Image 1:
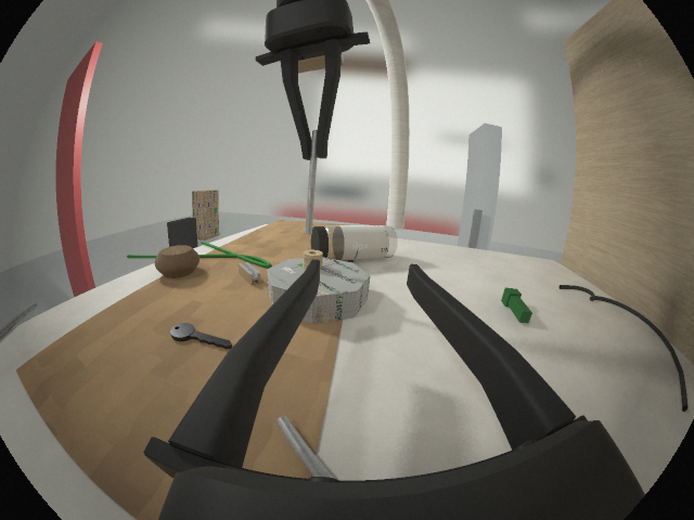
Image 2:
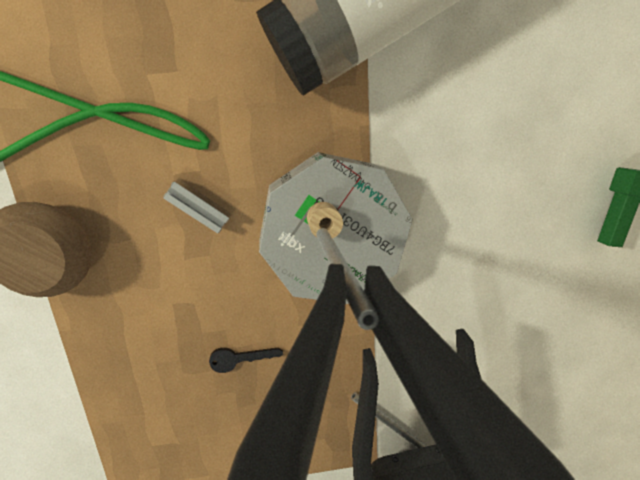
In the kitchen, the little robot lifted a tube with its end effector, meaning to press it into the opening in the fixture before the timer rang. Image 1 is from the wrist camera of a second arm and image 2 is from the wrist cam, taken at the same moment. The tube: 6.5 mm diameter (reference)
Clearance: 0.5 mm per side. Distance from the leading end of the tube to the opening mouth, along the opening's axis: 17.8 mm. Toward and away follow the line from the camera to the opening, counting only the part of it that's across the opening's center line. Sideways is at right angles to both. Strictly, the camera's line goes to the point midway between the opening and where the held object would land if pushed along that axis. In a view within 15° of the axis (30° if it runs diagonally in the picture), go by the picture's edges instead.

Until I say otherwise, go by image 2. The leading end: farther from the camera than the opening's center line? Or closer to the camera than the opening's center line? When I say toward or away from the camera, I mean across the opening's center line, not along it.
Closer
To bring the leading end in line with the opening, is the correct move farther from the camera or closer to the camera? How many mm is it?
Farther, 2.0 mm
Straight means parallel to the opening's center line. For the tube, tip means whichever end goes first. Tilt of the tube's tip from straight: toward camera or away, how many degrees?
Away, 2°
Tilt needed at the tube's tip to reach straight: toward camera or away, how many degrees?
Toward, 2°
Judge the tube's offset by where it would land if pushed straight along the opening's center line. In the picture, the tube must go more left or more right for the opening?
More right
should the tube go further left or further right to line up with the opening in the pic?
further right
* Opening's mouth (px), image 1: (312, 252)
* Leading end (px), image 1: (308, 233)
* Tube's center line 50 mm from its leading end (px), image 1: (312, 179)
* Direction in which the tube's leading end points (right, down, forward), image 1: [-0.08, 0.97, 0.23]
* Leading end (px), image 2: (322, 234)
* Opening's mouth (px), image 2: (326, 224)
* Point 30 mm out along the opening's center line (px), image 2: (335, 241)
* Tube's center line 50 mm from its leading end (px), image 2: (340, 267)
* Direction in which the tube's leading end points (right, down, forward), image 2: [-0.13, -0.28, 0.95]
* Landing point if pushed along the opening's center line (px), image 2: (318, 224)
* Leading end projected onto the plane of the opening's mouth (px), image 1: (308, 252)
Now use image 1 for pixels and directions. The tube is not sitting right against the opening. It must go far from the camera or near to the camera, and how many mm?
Near to the camera, by 1.3 mm.
